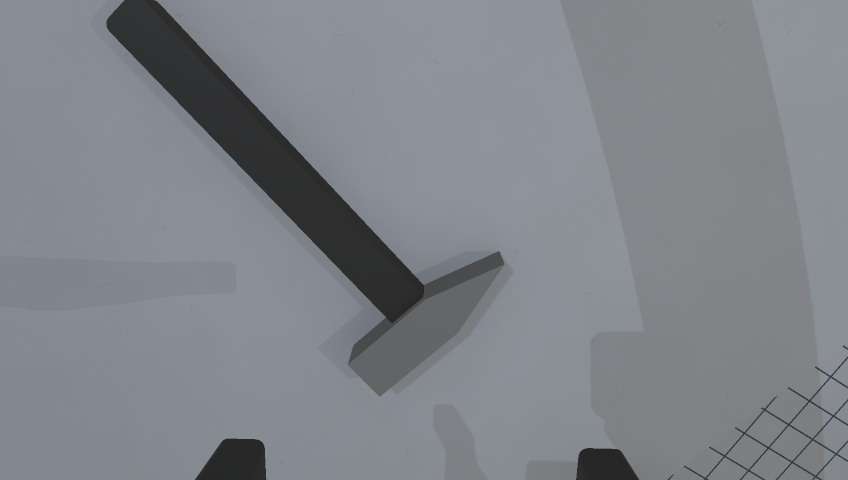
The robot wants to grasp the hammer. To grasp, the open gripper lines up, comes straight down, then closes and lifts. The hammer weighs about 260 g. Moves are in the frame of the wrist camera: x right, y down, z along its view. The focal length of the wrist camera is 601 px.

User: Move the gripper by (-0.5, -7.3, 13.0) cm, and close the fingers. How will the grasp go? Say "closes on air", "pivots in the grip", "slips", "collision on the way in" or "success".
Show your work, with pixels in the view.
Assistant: Open fingertips: (333, 186) and (490, 190)
Their height above the table: 0.9 cm
Way in: a finger hits the hammer at (308, 198).
Answer: collision on the way in

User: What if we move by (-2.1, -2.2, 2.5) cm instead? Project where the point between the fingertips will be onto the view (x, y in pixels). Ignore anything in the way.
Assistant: (340, 348)

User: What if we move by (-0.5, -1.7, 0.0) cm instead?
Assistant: (398, 394)

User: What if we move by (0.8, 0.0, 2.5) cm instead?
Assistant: (452, 432)

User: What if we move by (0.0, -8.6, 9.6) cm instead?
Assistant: (422, 147)

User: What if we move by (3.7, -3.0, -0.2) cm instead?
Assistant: (589, 333)
